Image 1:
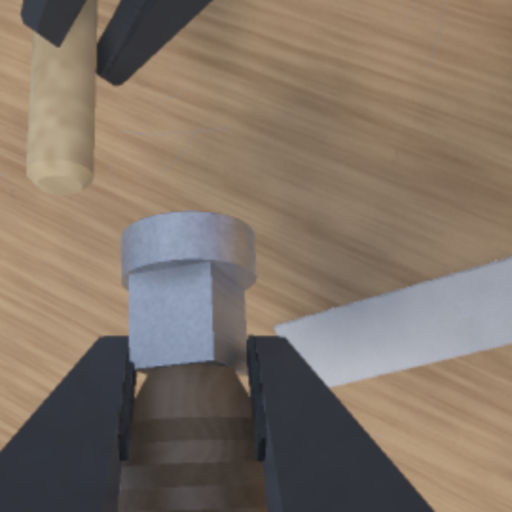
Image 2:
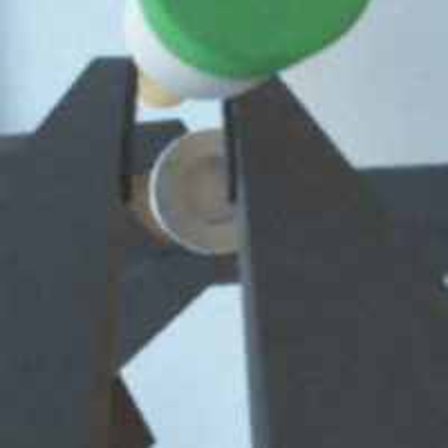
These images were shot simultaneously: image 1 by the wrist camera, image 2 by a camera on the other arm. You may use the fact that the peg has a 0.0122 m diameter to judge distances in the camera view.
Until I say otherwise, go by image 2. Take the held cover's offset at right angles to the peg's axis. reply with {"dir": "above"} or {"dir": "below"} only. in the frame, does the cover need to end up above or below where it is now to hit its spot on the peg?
{"dir": "above"}

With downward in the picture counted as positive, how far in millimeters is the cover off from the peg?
+21 mm

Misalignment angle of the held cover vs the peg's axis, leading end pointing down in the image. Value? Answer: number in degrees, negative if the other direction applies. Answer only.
-1
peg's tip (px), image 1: (59, 185)
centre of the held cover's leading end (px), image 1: (187, 237)
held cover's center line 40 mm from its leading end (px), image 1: (193, 460)
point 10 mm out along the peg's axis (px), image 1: (58, 236)
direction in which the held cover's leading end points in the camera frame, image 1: [-0.03, -0.97, 0.22]
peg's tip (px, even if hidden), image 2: (162, 76)
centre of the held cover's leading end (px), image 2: (214, 189)
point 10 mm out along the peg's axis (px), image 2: (157, 82)
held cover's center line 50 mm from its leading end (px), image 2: (186, 189)
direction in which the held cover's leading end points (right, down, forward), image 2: [0.10, -0.15, -0.98]
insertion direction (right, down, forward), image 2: [0.11, -0.13, -0.99]
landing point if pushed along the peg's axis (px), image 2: (223, 190)
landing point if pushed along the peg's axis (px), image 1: (187, 184)
